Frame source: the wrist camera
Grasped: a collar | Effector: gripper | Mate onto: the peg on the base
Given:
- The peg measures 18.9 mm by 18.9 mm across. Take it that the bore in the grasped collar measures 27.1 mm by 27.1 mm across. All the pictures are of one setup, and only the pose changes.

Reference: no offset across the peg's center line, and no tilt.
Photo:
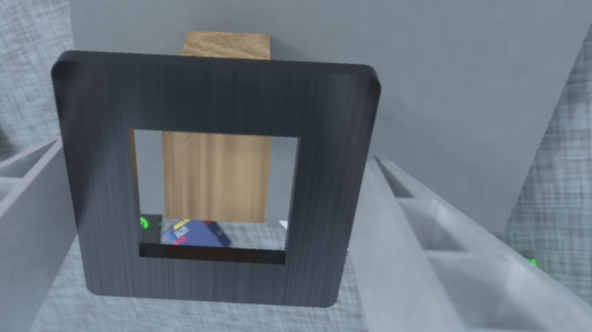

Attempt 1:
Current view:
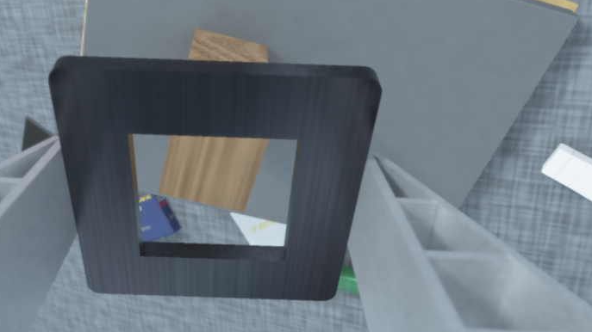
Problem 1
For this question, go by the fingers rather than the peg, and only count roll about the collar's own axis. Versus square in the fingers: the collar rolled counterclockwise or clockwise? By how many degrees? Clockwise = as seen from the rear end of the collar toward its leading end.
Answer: 0.0°
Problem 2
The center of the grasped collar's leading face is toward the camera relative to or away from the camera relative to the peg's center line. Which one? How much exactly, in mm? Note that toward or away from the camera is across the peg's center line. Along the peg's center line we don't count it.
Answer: 6.1 mm toward
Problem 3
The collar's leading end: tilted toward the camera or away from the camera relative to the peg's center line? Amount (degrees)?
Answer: 3.0° toward
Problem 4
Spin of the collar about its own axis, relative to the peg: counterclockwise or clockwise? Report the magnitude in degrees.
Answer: 12.3° counterclockwise
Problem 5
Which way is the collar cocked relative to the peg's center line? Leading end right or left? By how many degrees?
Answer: 1.8° left
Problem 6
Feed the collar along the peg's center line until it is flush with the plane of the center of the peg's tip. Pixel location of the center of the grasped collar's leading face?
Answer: (219, 142)

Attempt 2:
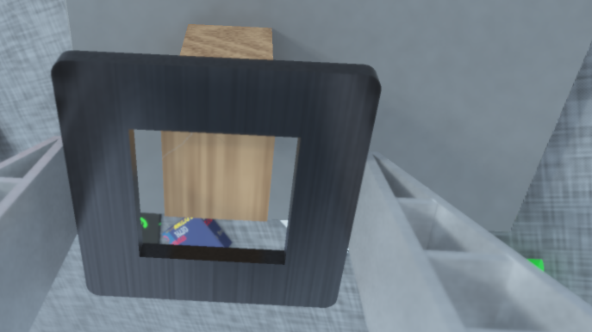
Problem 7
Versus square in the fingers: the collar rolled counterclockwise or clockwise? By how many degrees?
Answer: 0.0°
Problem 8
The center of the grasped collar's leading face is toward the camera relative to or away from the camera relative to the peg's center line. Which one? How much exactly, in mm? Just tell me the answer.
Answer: 2.6 mm away
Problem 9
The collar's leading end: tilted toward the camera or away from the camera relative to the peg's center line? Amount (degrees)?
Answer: 0.1° toward
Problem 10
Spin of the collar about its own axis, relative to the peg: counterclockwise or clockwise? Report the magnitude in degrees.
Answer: 0.0°
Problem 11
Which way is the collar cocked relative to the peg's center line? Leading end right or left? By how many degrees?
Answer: 0.0°
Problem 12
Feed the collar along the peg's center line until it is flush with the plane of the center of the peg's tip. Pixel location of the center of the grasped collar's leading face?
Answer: (214, 188)

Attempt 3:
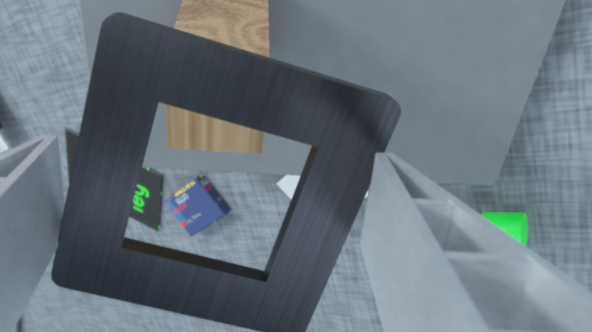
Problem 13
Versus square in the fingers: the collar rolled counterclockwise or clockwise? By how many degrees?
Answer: 14.6° clockwise
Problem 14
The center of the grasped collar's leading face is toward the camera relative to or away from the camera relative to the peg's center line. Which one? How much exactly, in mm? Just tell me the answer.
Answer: 7.6 mm away
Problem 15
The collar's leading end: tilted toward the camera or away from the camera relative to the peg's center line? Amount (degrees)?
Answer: 12.9° away
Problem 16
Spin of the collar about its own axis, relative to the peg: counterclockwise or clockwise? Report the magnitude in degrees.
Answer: 15.2° clockwise
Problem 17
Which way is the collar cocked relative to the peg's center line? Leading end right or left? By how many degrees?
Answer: 3.7° left
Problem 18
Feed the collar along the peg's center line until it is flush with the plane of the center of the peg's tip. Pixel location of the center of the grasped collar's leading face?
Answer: (220, 144)

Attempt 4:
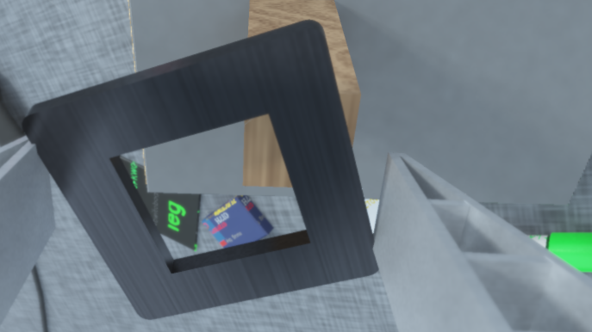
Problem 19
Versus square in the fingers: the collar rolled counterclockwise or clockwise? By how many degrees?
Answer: 20.5° counterclockwise
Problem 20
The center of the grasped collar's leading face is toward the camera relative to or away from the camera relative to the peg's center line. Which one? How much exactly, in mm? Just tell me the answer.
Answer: 7.0 mm away
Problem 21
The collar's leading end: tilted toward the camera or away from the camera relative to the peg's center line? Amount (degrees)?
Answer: 0.0°
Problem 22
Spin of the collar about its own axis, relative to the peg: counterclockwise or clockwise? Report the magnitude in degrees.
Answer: 19.0° counterclockwise
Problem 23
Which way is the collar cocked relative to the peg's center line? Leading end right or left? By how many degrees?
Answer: 0.0°
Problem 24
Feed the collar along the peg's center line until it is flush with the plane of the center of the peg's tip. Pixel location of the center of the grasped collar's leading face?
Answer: (217, 175)

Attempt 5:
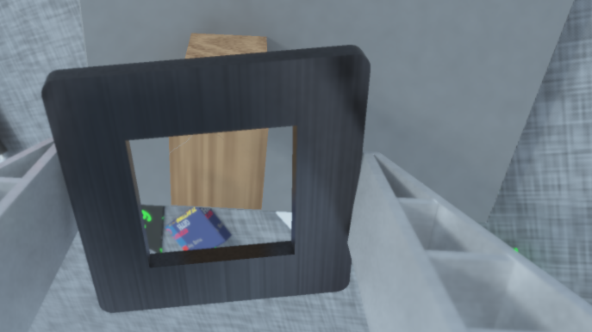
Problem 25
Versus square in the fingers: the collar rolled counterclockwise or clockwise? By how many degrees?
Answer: 5.1° counterclockwise
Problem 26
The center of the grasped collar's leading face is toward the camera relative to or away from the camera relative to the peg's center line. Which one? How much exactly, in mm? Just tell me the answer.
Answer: 4.6 mm toward
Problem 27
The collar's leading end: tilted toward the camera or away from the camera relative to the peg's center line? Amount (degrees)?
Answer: 1.3° away
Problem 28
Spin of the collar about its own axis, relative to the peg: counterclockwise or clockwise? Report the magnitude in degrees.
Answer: 5.0° counterclockwise
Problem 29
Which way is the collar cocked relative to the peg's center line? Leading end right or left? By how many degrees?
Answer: 6.8° left
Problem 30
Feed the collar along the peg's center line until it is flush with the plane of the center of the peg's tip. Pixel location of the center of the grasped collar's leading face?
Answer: (220, 149)

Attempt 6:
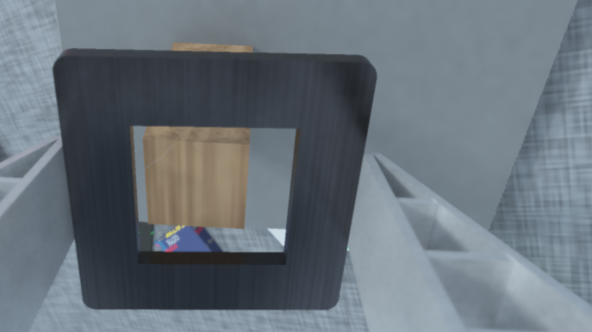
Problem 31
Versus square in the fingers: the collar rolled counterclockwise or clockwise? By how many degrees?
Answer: 0.2° counterclockwise
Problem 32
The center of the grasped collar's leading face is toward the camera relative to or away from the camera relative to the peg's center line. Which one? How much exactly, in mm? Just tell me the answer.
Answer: 3.1 mm toward
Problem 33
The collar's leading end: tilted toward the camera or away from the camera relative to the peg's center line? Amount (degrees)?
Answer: 5.5° away
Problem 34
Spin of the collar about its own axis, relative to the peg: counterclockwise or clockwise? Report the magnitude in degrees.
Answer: 0.0°
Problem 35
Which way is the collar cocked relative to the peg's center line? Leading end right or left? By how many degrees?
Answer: 3.8° left
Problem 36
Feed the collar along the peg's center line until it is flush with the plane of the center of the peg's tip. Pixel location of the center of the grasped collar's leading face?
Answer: (215, 175)

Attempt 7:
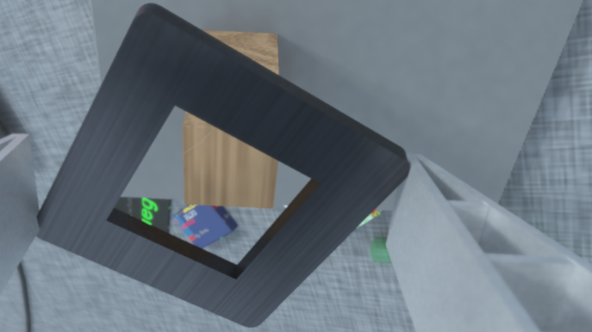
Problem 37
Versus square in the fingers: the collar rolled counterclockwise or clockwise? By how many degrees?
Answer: 28.7° clockwise
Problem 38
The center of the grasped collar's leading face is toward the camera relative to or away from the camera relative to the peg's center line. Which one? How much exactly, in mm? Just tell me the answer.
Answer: 5.8 mm toward
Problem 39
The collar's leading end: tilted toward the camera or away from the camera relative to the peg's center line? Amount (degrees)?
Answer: 0.1° away
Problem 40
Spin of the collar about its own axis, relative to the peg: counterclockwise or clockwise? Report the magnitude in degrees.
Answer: 28.7° clockwise
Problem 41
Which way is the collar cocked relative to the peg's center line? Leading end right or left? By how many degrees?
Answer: 0.5° right
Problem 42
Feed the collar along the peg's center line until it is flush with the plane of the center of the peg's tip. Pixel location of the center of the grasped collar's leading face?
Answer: (216, 144)
